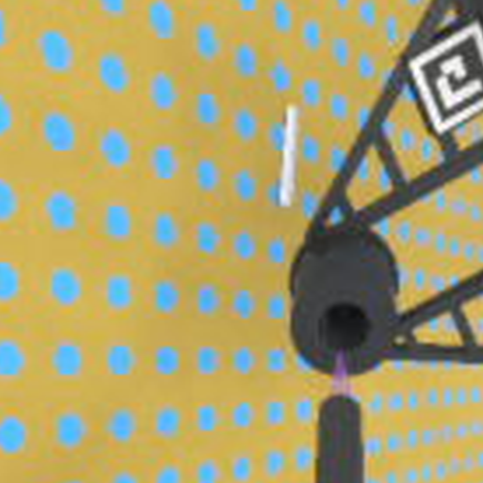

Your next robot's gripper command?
It's lined up and straight, so guide it straight in.
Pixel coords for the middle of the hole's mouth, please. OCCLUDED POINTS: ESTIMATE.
[344, 327]
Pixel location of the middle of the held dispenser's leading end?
[340, 355]
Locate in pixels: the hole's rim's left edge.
[318, 328]
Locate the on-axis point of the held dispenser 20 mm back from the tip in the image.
[339, 400]
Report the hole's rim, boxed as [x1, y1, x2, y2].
[318, 302, 370, 351]
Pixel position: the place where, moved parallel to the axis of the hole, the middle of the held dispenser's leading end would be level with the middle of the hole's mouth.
[340, 335]
